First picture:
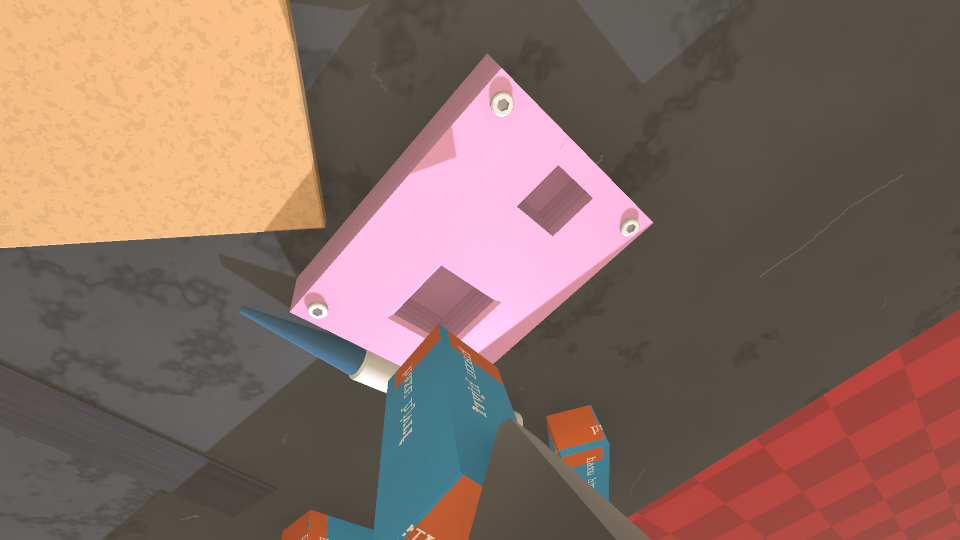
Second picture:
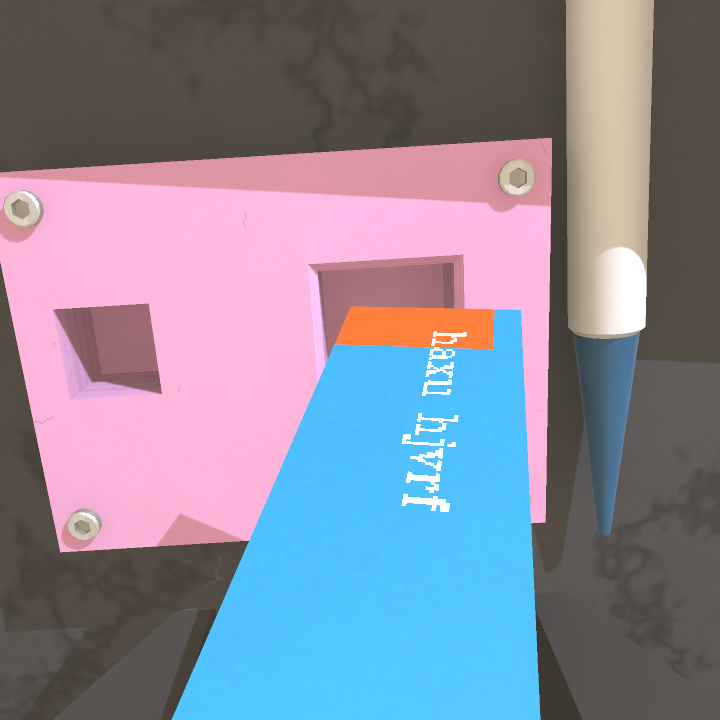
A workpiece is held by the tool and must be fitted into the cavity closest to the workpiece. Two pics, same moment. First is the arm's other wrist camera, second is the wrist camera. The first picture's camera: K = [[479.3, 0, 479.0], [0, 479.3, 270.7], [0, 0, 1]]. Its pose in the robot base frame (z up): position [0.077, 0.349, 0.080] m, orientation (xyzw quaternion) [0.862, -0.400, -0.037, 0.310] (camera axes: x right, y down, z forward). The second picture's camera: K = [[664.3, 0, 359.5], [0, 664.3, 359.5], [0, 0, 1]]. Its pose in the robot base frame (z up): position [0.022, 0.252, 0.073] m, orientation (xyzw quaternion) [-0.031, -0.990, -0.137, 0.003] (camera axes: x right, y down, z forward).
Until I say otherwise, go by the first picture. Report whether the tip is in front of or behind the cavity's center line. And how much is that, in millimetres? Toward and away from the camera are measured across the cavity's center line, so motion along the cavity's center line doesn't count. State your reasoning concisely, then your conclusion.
The first picture: tip at [443, 374], cavity at [445, 309]
The second picture: tip at [434, 379], cavity at [389, 335]
Let g be the gap along the axis, d the offset away from the first picture's camera, and s the offset to the right in the first picture
s ≈ -3.8 mm
In the first picture it looks 16.6 mm out along the axis: 0.64 g + 0.77 d + 0.02 s = 16.6
In the second picture it looks 6.9 mm out along the axis: 0.24 g - 0.6 d - 0.76 s = 6.9
Solving: g = 23.0 mm, d = 2.5 mm
So: Behind, 2.5 mm
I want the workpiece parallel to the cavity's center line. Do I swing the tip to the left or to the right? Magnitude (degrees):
0°
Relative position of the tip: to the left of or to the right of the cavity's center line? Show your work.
Tip at [443, 374], cavity at [445, 309]
Gap along the axis ≈ 22.9 mm
Pushed straight in, it lands at [434, 318]
Its miss has a component of 12.7 px to the left
Scale that way ≈ 3.32 px/mm
Offset = 12.7 / 3.32 = 3.8 mm
So: Left
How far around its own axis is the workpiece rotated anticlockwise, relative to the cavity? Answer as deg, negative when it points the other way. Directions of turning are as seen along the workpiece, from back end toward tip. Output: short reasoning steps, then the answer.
Across its tip, its midline runs from [418, 401] to [468, 345]
Matched to the cavity, that would run from [419, 402] to [468, 345]
So it's rolled about 1° clockwise
So: -1
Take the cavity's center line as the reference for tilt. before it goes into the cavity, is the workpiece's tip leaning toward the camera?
no
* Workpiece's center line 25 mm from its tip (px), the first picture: [450, 428]
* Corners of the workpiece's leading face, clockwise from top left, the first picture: [438, 323], [497, 367], [447, 421], [387, 380]
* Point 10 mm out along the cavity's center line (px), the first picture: [449, 331]
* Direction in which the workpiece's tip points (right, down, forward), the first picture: [-0.14, -0.27, 0.95]
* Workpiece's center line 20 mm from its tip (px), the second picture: [418, 482]
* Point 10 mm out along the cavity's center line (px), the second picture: [393, 351]
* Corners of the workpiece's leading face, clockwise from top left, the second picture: [350, 306], [520, 309], [512, 447], [362, 438]
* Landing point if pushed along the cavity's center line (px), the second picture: [417, 337]
